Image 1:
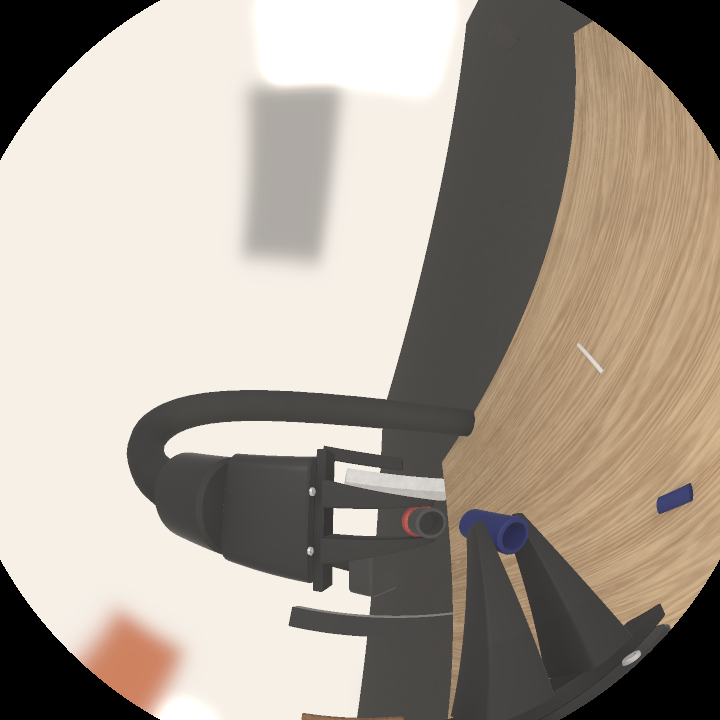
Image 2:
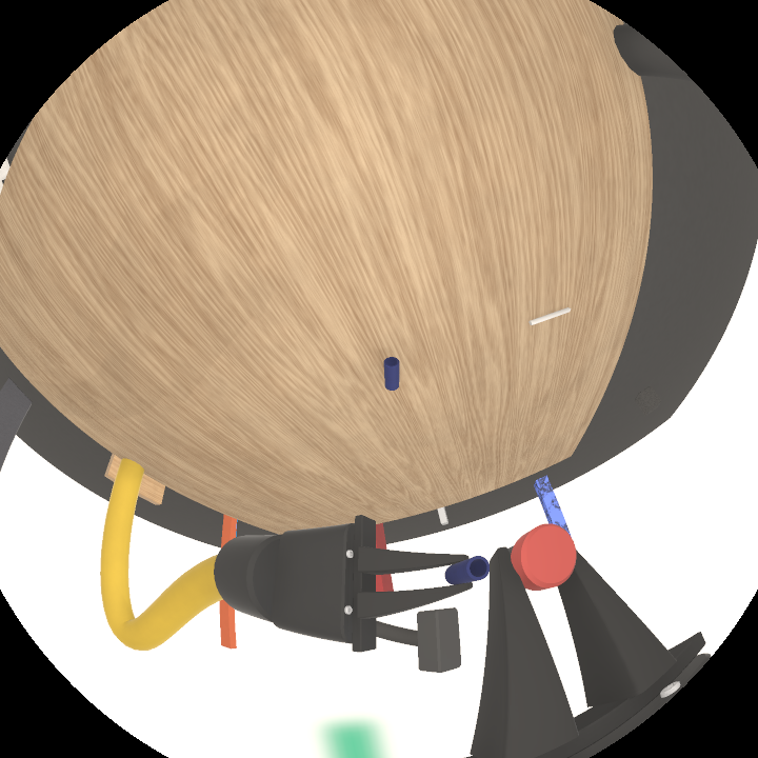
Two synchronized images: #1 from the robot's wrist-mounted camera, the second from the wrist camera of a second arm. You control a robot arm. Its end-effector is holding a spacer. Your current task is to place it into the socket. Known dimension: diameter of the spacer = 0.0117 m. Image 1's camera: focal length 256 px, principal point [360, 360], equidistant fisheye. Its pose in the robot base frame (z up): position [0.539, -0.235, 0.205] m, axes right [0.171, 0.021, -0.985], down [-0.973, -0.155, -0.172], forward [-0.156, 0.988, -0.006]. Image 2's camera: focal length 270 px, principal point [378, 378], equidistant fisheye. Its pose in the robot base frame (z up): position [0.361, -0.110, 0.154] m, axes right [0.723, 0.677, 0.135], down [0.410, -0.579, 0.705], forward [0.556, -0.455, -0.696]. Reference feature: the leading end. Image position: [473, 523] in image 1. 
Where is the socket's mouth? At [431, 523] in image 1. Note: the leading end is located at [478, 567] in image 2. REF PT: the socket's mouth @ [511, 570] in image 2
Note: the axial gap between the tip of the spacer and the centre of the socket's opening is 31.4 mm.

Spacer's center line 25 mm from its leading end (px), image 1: [512, 535]
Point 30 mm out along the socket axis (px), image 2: [479, 580]
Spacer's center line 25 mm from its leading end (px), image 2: [455, 574]
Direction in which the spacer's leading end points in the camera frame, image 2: [0.16, -0.71, -0.68]
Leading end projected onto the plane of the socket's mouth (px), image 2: [510, 554]
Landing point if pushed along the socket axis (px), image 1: [443, 520]
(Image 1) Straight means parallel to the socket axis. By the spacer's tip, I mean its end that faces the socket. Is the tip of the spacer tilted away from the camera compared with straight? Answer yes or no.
no
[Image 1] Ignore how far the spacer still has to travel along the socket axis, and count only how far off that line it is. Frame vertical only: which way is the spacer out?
Toward the top
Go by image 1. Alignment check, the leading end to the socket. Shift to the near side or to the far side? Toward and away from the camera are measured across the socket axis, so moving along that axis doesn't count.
Near side
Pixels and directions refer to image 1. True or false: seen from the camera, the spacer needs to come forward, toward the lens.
True
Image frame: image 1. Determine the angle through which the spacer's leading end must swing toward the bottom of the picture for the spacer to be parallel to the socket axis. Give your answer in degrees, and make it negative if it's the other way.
7
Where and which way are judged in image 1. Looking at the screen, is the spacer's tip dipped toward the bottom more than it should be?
No
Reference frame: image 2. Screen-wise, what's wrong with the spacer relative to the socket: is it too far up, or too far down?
It's too far up on the screen.
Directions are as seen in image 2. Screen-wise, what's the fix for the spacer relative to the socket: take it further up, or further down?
Take it further down on the screen.
